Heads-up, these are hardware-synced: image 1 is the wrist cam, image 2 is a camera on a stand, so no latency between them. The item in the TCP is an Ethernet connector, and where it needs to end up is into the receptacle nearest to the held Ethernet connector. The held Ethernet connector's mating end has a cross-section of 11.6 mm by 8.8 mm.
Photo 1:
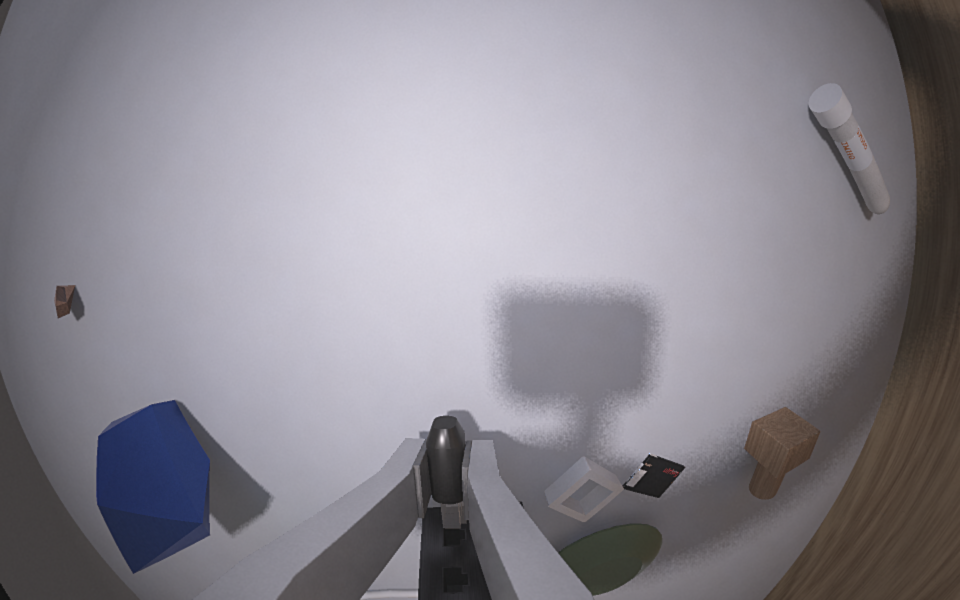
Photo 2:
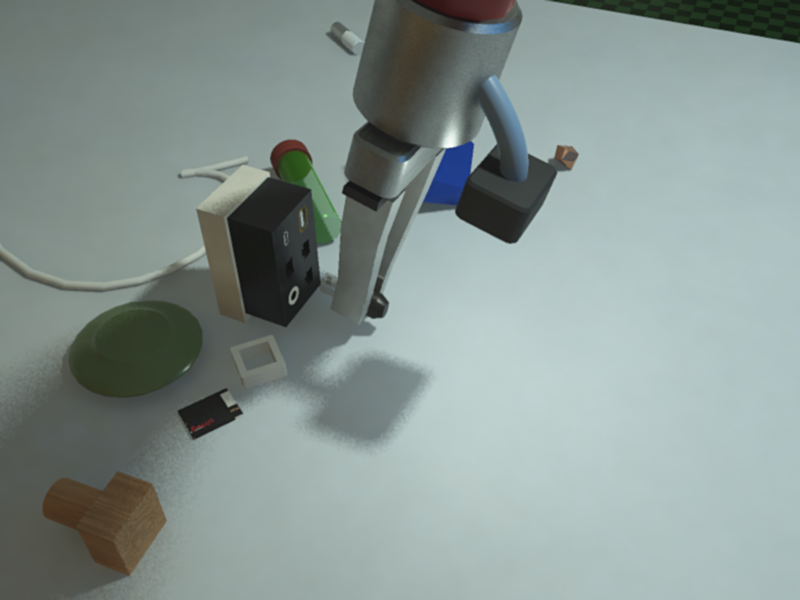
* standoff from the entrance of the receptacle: 11 mm
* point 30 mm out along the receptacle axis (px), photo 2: (350, 289)
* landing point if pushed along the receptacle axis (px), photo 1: (455, 535)
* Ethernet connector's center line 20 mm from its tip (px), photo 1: (449, 481)
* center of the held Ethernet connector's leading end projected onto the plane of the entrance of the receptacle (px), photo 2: (308, 276)
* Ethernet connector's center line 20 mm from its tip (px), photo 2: (350, 294)

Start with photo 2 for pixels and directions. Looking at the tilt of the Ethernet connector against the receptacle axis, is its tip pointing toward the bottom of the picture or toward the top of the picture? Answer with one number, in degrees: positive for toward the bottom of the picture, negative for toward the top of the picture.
-6

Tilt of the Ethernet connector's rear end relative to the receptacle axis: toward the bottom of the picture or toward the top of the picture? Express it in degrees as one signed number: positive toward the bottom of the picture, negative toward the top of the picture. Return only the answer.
+6

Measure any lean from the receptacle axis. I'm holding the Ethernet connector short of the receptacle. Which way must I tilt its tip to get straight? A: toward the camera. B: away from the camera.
B

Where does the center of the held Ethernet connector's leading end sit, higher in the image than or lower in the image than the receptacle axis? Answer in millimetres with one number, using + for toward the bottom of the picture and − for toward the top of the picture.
+1
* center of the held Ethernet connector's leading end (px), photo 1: (453, 519)
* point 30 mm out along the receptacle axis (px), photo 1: (445, 487)
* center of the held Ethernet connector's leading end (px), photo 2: (323, 281)
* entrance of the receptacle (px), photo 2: (309, 276)
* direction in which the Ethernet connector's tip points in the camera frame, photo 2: [-0.89, -0.40, 0.21]

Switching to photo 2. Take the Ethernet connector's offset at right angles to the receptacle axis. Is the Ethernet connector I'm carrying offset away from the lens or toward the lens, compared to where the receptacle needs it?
It's offset toward the lens.
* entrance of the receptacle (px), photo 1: (451, 535)
